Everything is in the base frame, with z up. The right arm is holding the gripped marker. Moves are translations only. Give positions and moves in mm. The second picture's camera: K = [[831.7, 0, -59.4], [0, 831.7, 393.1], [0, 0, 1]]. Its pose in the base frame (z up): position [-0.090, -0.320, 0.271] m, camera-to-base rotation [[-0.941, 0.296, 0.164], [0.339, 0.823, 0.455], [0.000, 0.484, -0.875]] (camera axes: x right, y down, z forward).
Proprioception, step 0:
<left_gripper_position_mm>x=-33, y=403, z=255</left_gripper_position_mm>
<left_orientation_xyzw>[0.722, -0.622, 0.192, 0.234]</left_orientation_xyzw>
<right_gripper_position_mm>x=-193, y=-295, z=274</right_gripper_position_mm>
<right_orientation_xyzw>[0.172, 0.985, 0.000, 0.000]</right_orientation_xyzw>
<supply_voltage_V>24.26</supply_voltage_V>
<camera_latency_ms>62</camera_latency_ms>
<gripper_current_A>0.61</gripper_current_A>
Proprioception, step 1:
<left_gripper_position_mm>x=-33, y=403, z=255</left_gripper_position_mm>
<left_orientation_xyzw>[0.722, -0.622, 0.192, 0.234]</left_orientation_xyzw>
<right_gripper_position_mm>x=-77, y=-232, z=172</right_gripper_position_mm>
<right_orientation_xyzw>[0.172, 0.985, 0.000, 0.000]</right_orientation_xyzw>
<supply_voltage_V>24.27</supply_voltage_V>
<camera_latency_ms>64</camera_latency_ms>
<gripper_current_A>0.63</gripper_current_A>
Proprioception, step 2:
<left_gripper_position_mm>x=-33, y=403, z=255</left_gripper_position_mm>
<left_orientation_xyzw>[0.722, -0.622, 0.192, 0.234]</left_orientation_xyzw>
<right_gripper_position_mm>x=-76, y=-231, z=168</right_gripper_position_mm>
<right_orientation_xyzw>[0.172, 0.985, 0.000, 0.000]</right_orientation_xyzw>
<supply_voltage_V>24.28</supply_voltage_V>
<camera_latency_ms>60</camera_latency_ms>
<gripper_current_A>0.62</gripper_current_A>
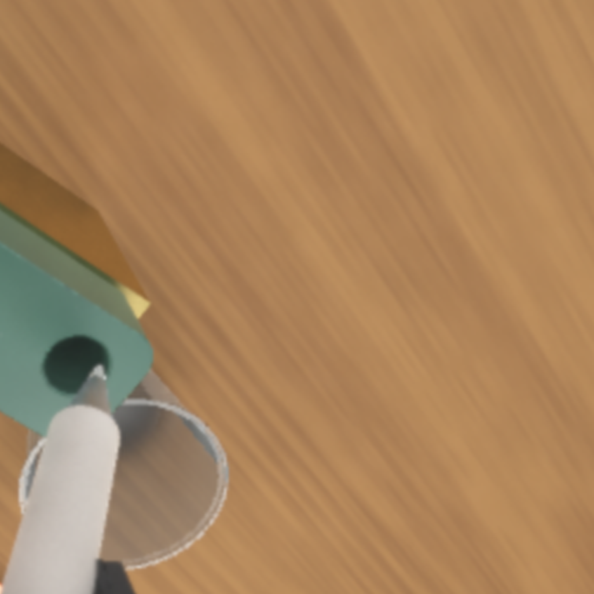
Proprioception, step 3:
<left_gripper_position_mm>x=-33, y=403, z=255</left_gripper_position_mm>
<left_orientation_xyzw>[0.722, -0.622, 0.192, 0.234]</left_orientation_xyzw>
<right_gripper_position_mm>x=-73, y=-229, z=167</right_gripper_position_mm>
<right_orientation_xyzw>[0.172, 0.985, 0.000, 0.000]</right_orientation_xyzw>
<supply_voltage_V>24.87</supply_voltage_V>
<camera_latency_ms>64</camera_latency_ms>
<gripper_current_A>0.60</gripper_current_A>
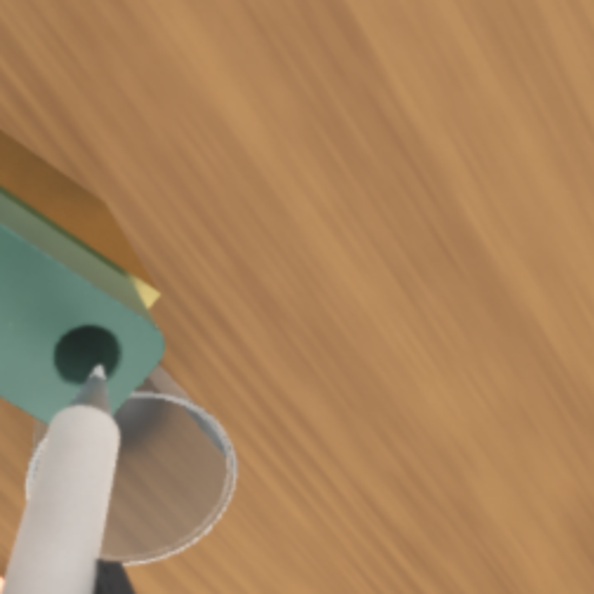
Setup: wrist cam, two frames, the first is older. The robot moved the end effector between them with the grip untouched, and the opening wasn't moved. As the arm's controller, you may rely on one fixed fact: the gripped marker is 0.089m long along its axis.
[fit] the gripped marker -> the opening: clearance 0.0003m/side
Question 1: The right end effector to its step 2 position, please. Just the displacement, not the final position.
x=-3, y=-2, z=1
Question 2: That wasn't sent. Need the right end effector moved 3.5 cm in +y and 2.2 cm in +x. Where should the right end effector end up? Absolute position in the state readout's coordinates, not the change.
x=-51, y=-194, z=167
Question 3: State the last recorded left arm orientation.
[0.722, -0.622, 0.192, 0.234]
